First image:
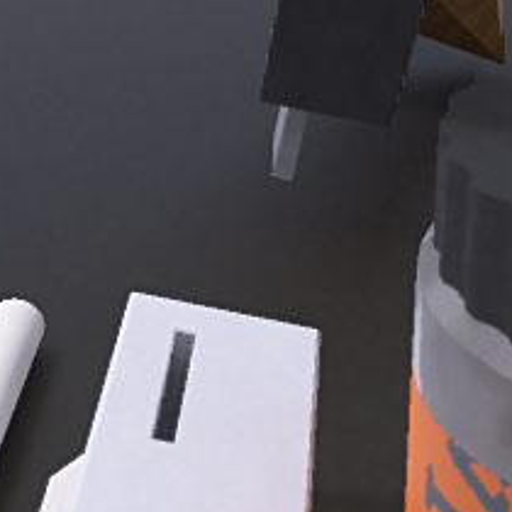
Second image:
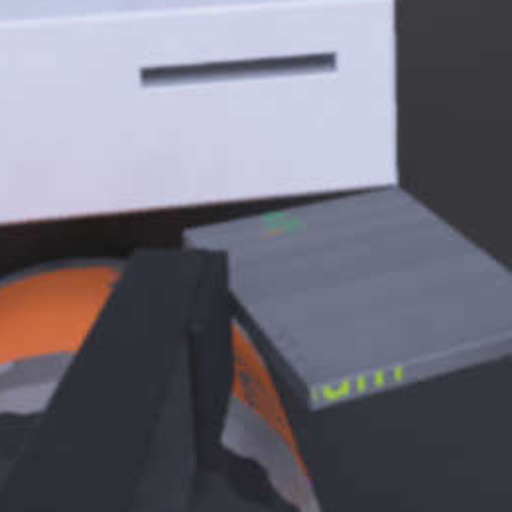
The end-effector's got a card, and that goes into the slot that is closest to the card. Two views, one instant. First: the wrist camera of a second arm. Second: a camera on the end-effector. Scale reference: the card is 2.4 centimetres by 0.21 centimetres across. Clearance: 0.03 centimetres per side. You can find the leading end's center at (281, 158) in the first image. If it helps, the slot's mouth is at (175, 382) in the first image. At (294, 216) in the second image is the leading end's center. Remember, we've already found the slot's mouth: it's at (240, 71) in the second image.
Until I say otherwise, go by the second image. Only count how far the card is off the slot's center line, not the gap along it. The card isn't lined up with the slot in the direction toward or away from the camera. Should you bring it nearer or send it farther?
Nearer
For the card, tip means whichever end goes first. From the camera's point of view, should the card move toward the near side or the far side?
Toward the near side.
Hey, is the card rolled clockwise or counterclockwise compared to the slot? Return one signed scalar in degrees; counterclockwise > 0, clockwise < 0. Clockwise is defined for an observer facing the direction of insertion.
0
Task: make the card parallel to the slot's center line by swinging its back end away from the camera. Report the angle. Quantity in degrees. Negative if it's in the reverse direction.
-5
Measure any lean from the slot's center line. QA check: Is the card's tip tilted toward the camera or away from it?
The tip is tilted 5° toward the camera.
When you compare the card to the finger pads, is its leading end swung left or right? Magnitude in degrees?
Left, 26°
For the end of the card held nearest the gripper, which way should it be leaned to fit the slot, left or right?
left
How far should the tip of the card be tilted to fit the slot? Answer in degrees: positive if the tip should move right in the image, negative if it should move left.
+13°
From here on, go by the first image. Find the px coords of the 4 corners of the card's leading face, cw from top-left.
(273, 138), (290, 142), (291, 181), (271, 177)
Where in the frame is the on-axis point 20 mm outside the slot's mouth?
(203, 240)
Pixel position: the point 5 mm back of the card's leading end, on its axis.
(292, 114)
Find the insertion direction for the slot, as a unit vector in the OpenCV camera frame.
[-0.19, 0.80, 0.57]
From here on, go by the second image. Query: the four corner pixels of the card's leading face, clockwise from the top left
(182, 230), (397, 186), (397, 204), (183, 249)
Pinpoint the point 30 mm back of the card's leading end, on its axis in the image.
(434, 351)
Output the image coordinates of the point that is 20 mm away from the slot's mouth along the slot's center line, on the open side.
(260, 122)
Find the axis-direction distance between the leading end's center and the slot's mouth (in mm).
31.0 mm
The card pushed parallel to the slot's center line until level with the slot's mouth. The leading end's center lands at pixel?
(257, 121)
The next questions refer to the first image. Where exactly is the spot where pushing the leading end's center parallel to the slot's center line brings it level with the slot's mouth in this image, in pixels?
(231, 384)
